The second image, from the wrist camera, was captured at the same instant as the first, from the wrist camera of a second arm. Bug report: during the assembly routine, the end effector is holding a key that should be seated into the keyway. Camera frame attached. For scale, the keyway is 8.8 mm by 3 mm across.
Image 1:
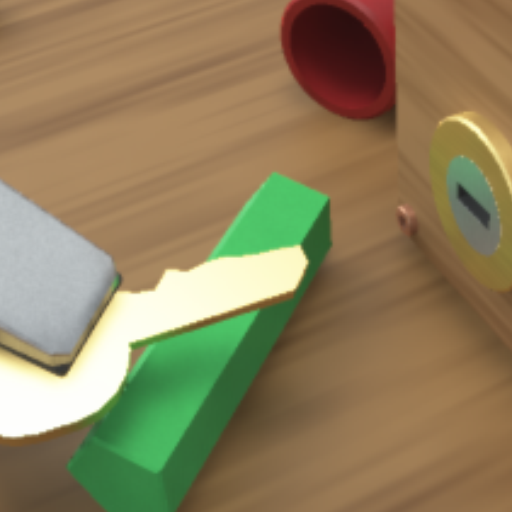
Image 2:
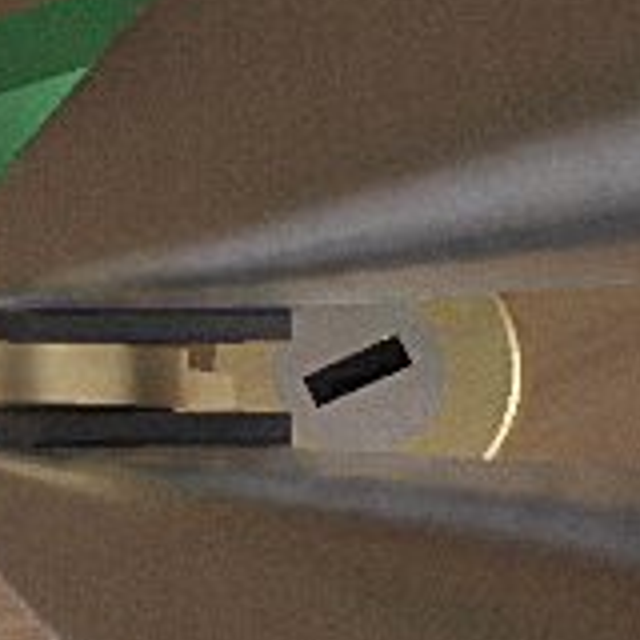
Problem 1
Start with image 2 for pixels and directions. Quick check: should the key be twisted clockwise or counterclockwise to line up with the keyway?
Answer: counterclockwise

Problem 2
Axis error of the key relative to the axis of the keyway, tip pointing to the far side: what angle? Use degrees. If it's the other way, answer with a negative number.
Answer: 1.6

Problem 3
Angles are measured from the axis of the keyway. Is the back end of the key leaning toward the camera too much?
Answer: Yes

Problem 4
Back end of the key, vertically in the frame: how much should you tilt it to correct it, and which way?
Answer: 2.0°, down

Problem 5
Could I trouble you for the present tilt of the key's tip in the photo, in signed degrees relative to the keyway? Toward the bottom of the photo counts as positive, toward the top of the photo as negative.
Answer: +2.0°
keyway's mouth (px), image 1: [473, 205]
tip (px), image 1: [302, 259]
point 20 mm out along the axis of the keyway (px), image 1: [343, 250]
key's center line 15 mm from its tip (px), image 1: [194, 293]
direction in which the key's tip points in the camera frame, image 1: [0.91, -0.27, 0.31]
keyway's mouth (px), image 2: [356, 371]
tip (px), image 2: [217, 392]
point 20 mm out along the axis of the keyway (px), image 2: [254, 371]
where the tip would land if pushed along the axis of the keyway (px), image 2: [356, 390]
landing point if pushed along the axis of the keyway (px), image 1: [476, 200]
